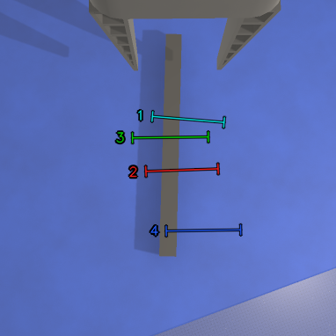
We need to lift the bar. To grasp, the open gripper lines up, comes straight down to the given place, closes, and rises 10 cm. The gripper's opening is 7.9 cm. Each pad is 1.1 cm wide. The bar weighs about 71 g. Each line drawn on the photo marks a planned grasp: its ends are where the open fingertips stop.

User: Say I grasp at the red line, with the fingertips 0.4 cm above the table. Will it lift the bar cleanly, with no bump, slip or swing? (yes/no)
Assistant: yes
